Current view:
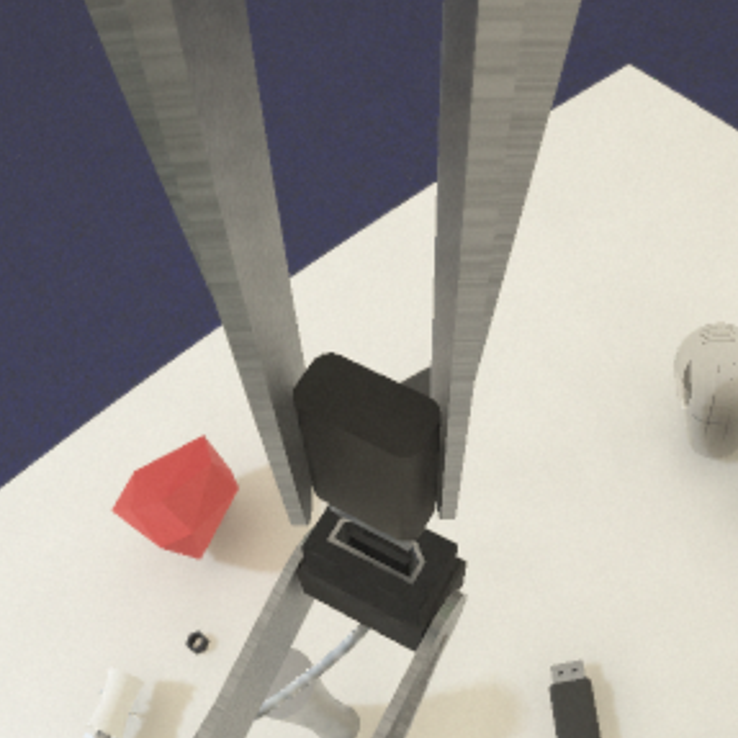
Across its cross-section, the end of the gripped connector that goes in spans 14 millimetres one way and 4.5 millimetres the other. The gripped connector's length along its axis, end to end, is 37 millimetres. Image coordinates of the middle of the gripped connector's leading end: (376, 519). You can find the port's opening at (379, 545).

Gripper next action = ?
It's lined up and straight, so push it straight in.
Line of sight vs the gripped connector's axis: 22 deg
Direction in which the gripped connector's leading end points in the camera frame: [-0.03, 0.44, 0.90]
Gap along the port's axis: 11.5 mm
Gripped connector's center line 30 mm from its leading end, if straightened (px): (368, 431)
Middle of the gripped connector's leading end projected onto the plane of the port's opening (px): (379, 545)
